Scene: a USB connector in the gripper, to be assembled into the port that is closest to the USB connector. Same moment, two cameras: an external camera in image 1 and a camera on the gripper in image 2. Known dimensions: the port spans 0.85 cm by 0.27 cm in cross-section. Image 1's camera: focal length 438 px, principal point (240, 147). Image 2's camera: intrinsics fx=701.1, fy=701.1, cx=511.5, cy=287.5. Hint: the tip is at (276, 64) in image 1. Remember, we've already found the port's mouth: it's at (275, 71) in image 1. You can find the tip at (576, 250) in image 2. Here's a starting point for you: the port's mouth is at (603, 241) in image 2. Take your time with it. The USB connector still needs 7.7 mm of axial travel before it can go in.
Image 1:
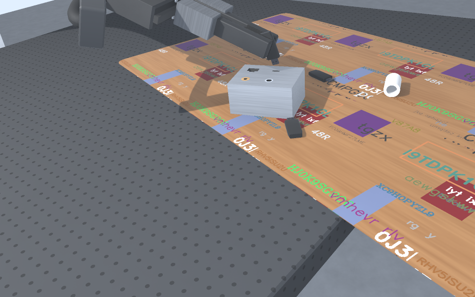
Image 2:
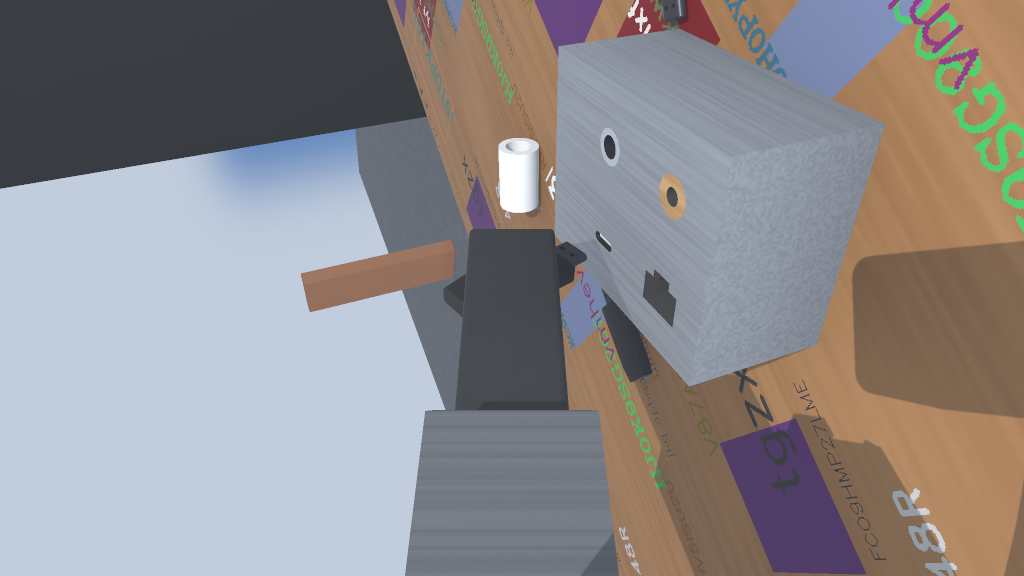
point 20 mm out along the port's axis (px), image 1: (275, 53)
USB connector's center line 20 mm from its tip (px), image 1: (270, 47)
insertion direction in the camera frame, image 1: [0.09, 0.85, 0.53]
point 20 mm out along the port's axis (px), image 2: (532, 258)
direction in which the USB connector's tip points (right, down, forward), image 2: [0.77, -0.38, 0.51]
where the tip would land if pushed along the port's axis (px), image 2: (602, 244)
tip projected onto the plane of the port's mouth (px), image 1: (276, 70)

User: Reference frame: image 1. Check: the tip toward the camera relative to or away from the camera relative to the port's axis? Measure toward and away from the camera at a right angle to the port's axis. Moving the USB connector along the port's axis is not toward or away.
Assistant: away

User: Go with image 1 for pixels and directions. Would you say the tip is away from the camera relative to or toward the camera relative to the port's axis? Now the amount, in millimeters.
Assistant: away, 0.9 mm

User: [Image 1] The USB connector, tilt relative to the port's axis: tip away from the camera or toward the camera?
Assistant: toward

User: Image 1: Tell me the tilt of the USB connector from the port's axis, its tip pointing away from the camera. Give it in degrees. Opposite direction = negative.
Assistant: -5.0

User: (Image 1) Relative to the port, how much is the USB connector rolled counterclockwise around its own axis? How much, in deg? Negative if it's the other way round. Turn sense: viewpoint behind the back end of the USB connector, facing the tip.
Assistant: -4.0

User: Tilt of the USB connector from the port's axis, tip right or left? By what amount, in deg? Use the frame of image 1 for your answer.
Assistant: right, 16.3°

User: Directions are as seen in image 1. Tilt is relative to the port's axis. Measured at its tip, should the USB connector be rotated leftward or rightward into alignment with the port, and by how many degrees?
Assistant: Leftward, 16.3°
